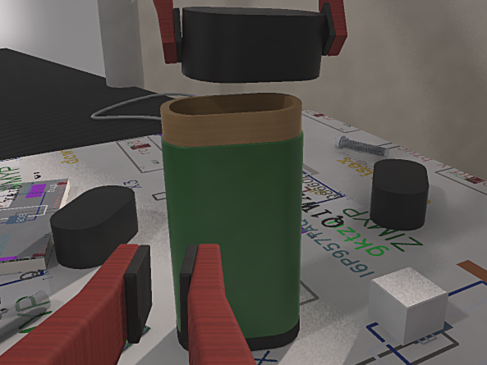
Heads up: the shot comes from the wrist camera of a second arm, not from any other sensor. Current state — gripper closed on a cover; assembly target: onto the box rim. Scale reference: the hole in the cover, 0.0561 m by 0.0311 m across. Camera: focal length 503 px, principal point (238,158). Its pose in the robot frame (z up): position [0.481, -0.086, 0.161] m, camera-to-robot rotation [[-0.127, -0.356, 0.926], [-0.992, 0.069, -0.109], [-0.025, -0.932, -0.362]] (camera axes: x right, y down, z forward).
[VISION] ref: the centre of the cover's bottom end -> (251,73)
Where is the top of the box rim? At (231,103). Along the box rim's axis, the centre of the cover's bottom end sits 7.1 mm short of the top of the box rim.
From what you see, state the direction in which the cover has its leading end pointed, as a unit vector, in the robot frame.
[0.00, 0.08, -1.00]

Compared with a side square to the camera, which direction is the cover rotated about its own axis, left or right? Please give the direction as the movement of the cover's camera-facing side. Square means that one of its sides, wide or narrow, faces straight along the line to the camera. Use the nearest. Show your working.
Across its leading end, its midline runs from (184,75) to (312,72)
Square to the camera, that would run from (181,69) to (321,77)
So it's rolled about 24° right
Answer: Right

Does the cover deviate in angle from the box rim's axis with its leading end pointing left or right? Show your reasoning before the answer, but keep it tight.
Leading end at (251,73)
20 mm back along its center line: (254,25)
If it were straight, that would be at (250,25)
The difference has a component of 3.7 px right
At about 2.42 px/mm, that's 3.7 / 2.42 = 1.5 mm
Its tail end leans asin(1.5 / 20) = 4° that way, so its leading end points left
Answer: Left

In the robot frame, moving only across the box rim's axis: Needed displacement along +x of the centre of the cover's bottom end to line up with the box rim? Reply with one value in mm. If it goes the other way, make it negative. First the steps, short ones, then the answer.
Move right ≈ -8.6 mm, along [-0.13, -0.99, 0.00]
Move farther from the camera ≈ -21.8 mm, along [0.99, -0.13, 0.00]
x: -8.6 × -0.13 + -21.8 × 0.99 = -20.5 mm
Answer: -20.5

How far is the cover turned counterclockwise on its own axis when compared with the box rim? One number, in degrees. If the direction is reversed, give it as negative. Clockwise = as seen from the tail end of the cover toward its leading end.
+15

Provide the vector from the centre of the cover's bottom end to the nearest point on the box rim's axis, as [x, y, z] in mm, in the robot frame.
[-20.5, 11.3, 0.0]

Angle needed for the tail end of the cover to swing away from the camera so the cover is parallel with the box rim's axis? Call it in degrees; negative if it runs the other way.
-1

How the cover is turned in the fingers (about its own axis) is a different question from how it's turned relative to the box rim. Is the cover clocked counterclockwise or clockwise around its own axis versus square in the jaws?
Counterclockwise

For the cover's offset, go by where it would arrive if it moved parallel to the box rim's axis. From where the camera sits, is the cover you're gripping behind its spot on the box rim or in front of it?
Behind
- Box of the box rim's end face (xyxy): [160, 92, 301, 116]
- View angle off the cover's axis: 79 degrees
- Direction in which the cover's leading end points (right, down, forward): [-0.05, 0.94, 0.35]
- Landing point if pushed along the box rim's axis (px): (251,90)
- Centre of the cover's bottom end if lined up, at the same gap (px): (230,85)
